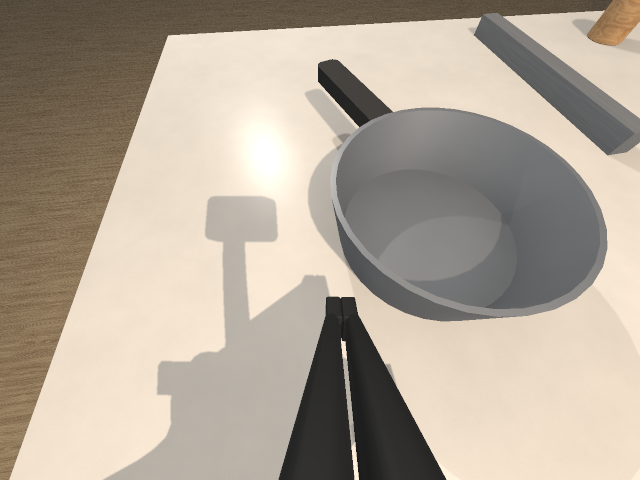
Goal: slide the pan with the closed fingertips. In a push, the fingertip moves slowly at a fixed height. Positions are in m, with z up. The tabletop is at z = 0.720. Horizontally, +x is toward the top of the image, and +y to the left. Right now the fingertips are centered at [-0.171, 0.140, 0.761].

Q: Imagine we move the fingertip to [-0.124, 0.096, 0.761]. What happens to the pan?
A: It slides along with almost no turn.

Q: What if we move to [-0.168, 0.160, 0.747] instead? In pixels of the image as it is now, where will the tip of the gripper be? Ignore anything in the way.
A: [303, 309]

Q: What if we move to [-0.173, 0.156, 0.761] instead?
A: [310, 312]

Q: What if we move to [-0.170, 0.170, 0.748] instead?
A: [286, 312]

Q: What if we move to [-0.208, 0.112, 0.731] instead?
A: [389, 388]

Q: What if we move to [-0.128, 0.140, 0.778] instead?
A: [339, 221]

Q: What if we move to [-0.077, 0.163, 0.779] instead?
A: [301, 156]
